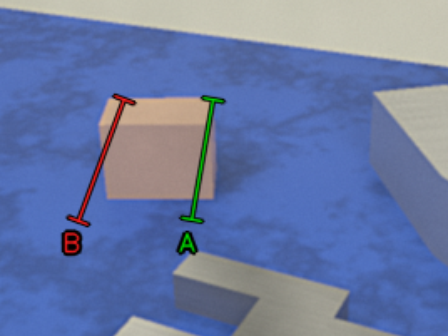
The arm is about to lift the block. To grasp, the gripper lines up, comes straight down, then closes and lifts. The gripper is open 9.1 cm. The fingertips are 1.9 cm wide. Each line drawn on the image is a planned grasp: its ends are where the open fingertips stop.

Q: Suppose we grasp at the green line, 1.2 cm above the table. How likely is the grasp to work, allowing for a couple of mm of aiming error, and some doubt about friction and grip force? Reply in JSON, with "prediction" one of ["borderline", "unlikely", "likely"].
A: {"prediction": "likely"}
